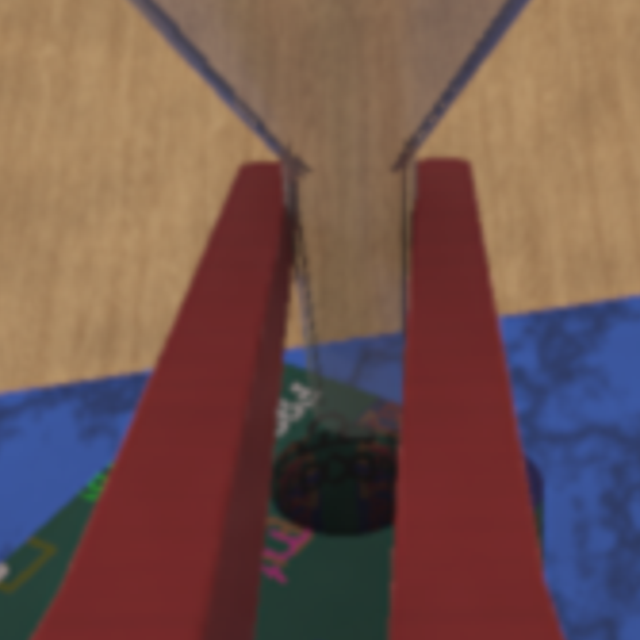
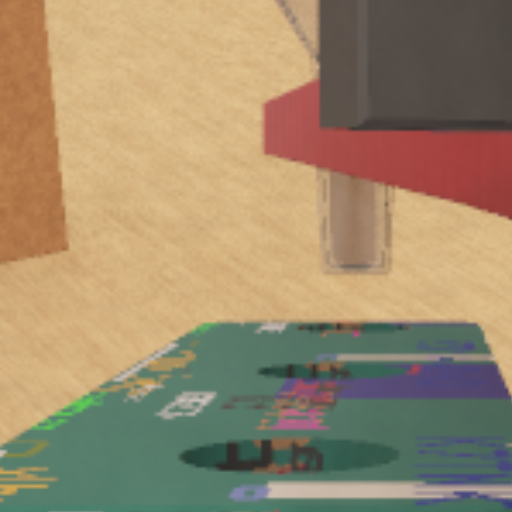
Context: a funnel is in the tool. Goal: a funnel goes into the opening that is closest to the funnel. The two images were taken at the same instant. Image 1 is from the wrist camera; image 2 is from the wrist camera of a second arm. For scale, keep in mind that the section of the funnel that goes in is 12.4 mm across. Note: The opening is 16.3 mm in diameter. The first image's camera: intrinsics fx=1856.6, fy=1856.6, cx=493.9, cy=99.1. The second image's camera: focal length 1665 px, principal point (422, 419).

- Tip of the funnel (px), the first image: (362, 403)
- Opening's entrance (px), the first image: (349, 479)
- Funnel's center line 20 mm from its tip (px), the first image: (353, 236)
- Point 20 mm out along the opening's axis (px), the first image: (339, 318)
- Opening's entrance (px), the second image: (354, 327)
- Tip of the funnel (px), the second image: (355, 272)
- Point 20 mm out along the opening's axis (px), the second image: (353, 185)
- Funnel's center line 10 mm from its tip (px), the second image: (355, 201)
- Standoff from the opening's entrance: 8 mm
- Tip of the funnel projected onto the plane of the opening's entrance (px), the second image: (356, 325)
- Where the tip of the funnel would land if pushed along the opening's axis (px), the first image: (366, 463)

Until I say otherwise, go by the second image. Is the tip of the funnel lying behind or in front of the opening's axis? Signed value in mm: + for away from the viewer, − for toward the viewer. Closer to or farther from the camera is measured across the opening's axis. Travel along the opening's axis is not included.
3

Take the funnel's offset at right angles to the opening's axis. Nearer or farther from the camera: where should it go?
nearer
